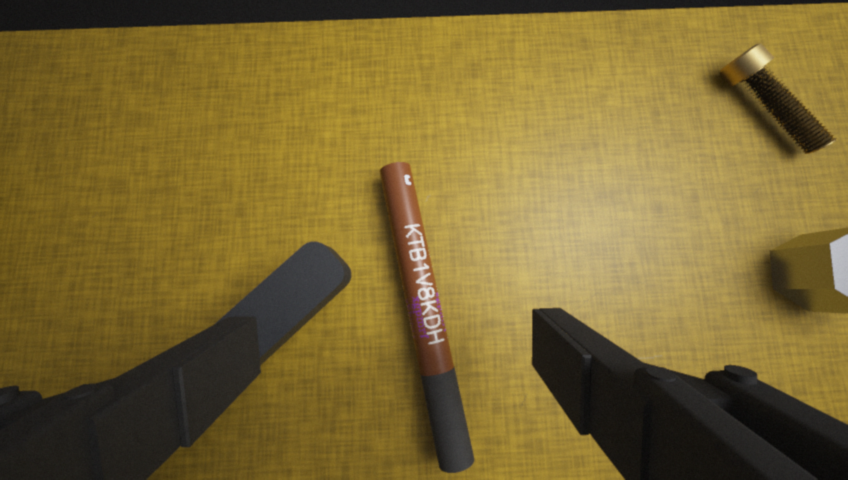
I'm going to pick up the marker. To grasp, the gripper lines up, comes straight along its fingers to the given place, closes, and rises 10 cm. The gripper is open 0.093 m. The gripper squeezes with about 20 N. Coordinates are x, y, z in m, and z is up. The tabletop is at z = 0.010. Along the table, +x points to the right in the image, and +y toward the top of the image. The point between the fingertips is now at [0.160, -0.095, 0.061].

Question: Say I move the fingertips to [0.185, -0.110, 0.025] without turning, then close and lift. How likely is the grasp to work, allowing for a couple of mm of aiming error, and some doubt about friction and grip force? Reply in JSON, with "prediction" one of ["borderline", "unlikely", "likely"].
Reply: {"prediction": "borderline"}

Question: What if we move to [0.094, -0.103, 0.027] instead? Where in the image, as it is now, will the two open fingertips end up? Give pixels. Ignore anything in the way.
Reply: [147, 351] and [357, 345]

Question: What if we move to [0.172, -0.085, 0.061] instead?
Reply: [295, 314] and [563, 307]
